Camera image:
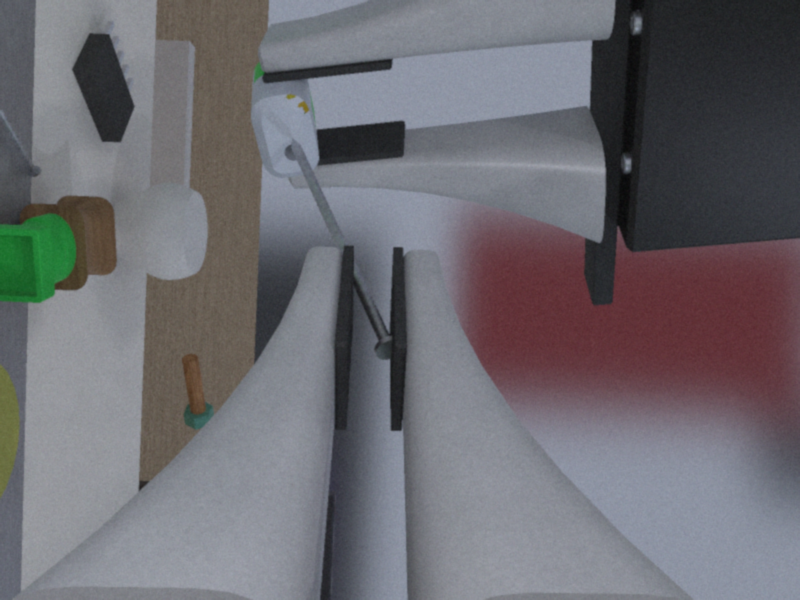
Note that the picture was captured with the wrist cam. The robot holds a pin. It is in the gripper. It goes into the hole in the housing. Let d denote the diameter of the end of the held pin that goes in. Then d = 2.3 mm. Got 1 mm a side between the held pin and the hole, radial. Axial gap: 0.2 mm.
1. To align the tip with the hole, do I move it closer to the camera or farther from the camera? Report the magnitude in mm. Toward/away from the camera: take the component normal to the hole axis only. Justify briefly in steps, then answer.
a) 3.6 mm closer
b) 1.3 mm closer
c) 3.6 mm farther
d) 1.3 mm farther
Tip at (292, 138), hole at (293, 152)
Gap along the axis ≈ 0.2 mm
Pushed straight in, it lands at (292, 138)
Its miss has a component of 14.0 px closer to the camera
Scale that way ≈ 3.89 px/mm
Offset = 14.0 / 3.89 = 3.6 mm
Final answer: c

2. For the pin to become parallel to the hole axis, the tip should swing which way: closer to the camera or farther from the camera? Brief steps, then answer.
Tip at (292, 138)
50 mm back along its center line: (356, 277)
If it were straight, that would be at (297, 257)
The difference has a component of 26.9 px farther from the camera
At about 4.4 px/mm, that's 26.9 / 4.4 = 6.1 mm
Its back end leans asin(6.1 / 50) = 7° that way, so its tip points closer to the camera
Final answer: farther

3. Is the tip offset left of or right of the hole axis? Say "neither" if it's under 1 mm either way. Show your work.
Tip at (292, 138), hole at (293, 152)
Gap along the axis ≈ 0.2 mm
Pushed straight in, it lands at (292, 138)
Its miss has a component of 0.4 px left
Scale that way ≈ 4.25 px/mm
Offset = 0.4 / 4.25 = 0.1 mm
Final answer: neither

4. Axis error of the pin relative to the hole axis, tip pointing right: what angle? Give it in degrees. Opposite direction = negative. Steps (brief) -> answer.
Tip at (292, 138)
50 mm back along its center line: (356, 277)
If it were straight, that would be at (297, 257)
The difference has a component of 58.5 px right
At about 5.36 px/mm, that's 58.5 / 5.36 = 10.9 mm
Its back end leans asin(10.9 / 50) = 13° that way, so its tip points left
Final answer: -13
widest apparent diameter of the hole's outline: 18 px
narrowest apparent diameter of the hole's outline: 16 px
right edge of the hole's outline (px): (302, 152)
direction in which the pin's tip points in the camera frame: [-0.34, -0.67, 0.66]
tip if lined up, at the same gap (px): (293, 152)
